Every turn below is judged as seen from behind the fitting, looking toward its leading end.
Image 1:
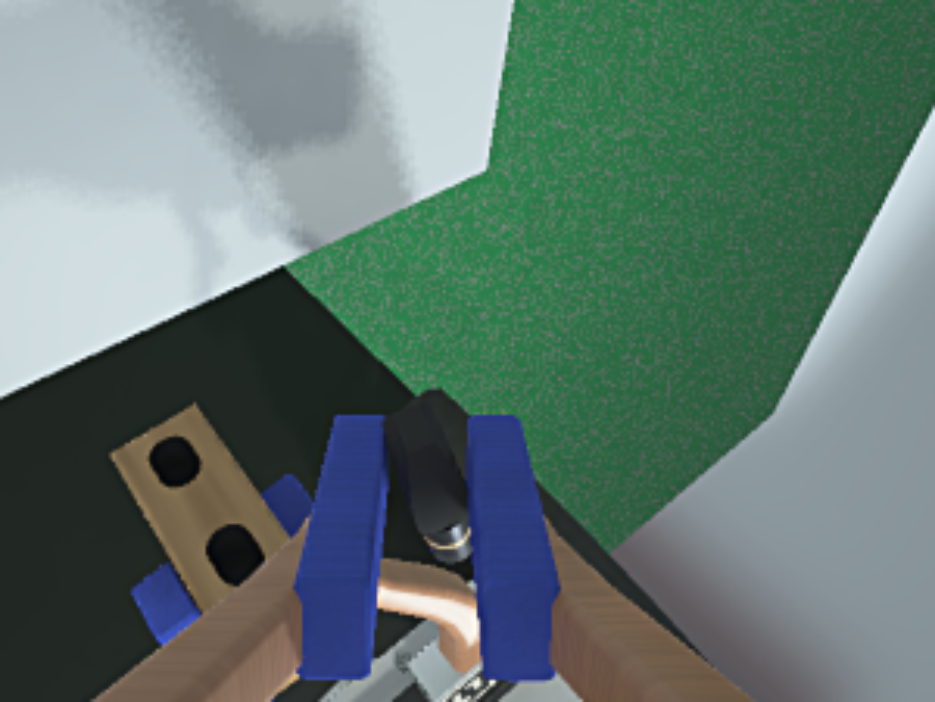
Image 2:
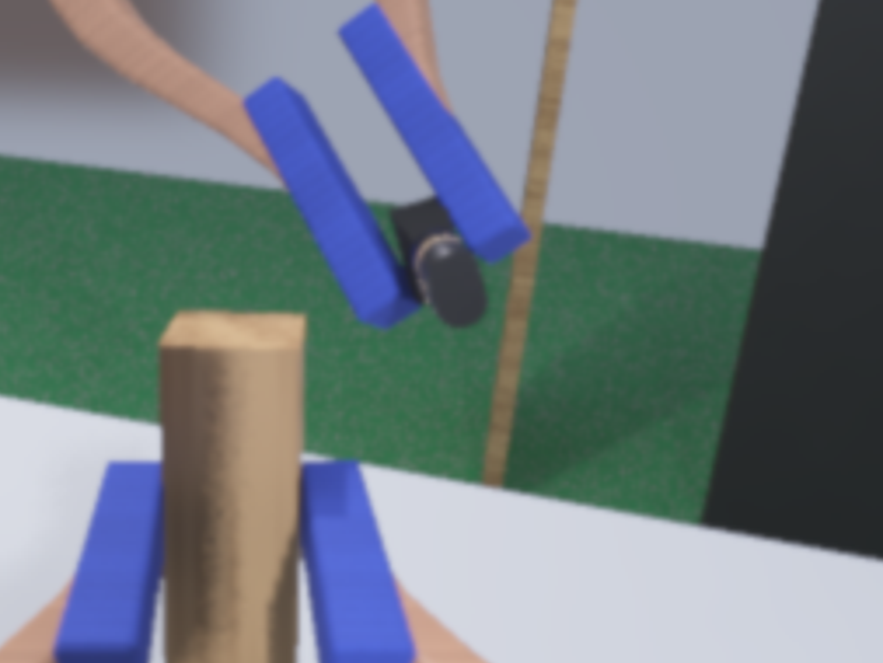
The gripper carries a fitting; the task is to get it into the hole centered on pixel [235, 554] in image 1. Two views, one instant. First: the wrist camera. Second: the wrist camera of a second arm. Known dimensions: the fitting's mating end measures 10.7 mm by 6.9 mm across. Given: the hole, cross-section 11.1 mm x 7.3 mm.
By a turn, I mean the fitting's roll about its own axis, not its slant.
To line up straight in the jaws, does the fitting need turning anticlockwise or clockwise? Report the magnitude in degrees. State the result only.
20° clockwise
